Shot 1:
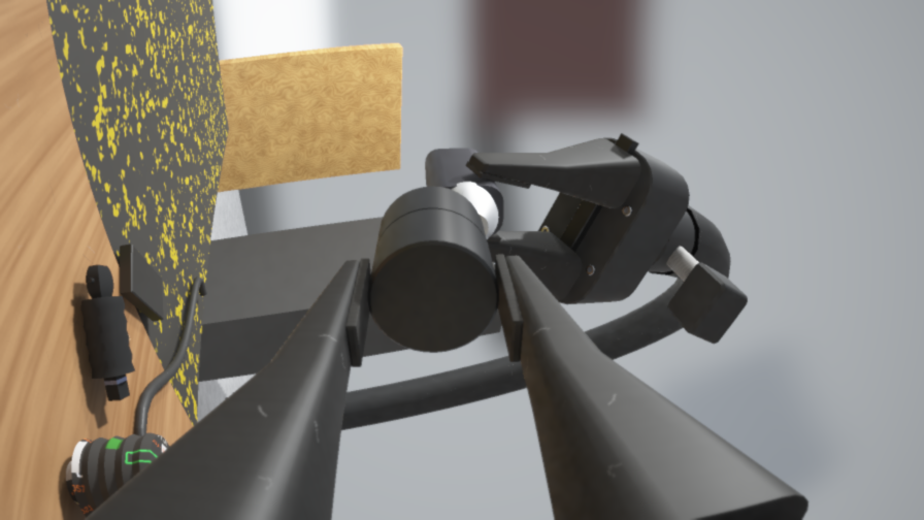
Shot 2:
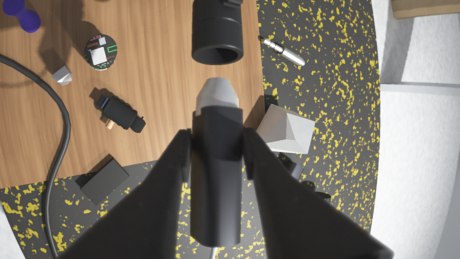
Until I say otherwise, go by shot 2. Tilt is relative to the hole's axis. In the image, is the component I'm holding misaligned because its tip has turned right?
Yes
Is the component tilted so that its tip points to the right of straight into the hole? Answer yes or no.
yes
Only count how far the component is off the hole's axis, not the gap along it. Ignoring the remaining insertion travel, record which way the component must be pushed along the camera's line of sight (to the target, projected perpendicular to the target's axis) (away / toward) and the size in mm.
Away, 14.3 mm
